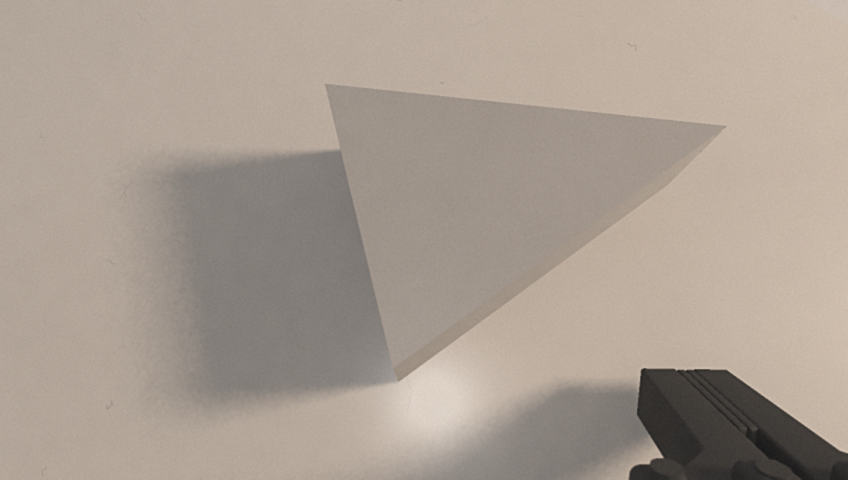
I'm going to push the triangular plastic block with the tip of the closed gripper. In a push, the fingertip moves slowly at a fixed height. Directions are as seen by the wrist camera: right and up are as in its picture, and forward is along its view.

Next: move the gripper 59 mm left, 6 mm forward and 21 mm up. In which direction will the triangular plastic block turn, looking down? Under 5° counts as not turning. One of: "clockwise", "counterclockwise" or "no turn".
clockwise

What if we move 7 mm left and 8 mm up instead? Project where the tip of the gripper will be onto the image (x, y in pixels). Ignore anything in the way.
(647, 353)

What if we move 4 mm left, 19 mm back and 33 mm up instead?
(705, 238)

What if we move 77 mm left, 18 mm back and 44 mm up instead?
(305, 182)

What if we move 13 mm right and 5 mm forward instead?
(729, 387)
